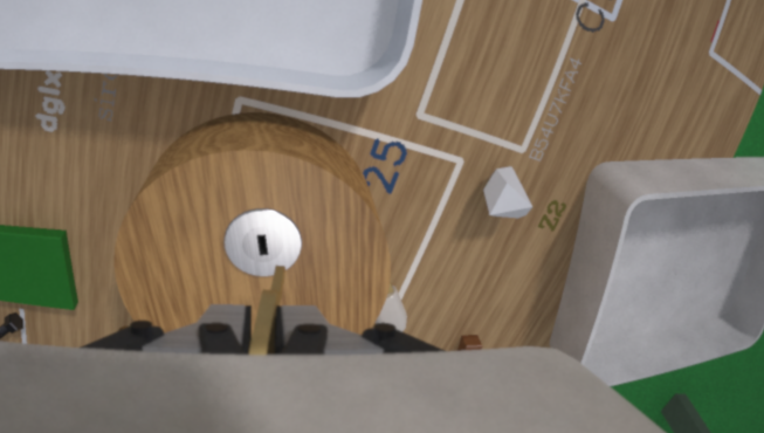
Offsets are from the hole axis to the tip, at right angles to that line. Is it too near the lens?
Yes
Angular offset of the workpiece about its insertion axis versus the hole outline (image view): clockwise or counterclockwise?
clockwise
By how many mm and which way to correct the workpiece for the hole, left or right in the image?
6.0 mm left
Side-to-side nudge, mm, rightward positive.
-6.0 mm
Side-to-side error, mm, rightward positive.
6.0 mm
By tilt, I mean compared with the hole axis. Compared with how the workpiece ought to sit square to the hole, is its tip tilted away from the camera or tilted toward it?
Toward it
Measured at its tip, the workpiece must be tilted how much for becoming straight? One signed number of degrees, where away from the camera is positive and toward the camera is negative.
+3°
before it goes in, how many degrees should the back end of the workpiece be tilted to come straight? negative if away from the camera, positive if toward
+3°
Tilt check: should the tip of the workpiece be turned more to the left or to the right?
left
